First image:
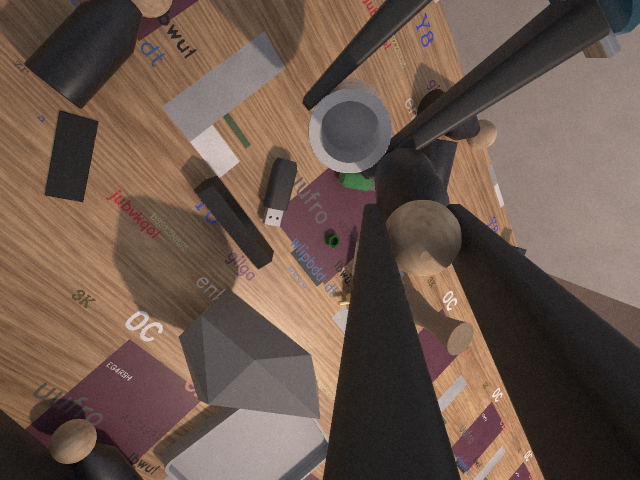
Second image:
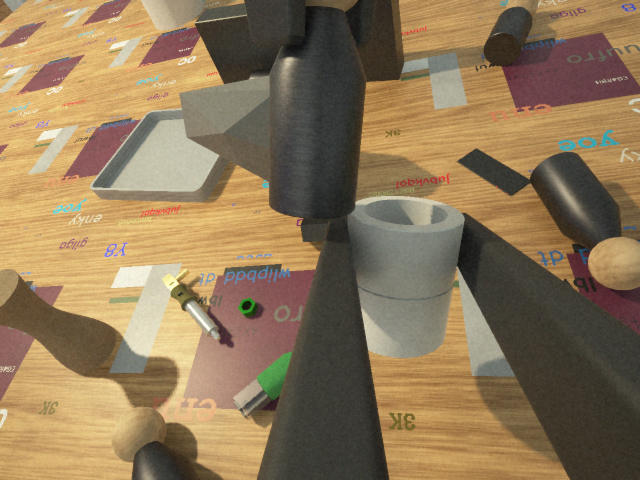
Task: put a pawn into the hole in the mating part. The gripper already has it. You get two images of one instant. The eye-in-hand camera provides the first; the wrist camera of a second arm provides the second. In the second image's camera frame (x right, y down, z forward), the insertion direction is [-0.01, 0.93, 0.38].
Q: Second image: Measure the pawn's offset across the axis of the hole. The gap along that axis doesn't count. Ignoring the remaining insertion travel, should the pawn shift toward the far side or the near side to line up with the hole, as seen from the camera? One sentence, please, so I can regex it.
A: It should shift toward the far side.
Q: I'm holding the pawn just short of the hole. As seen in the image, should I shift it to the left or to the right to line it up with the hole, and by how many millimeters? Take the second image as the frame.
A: To the right, 30.5 mm
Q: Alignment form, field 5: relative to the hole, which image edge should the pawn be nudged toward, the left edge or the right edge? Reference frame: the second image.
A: Right edge
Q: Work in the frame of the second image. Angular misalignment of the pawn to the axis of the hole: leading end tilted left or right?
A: left
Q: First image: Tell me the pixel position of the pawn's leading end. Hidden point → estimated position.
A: (403, 176)
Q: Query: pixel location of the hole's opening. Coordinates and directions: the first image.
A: (349, 133)
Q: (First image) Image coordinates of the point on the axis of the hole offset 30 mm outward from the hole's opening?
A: (349, 150)
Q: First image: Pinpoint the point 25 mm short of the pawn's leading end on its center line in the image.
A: (409, 194)
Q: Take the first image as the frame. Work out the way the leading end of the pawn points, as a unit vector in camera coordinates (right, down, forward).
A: [0.10, -0.45, 0.89]
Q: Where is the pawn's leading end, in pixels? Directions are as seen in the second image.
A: (312, 206)
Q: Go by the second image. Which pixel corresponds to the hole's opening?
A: (404, 211)
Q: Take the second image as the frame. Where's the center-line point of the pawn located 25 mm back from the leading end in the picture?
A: (315, 124)
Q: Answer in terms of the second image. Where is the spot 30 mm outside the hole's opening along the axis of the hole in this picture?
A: (414, 119)
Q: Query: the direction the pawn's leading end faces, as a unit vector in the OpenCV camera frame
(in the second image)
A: [-0.05, 0.93, 0.36]
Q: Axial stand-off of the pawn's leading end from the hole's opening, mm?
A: 3.6 mm
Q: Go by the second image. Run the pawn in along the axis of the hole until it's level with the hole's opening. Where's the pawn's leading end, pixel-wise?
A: (312, 216)
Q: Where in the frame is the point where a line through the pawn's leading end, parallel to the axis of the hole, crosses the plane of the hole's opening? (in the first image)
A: (402, 174)
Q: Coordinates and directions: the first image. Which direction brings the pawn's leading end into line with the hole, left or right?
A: left
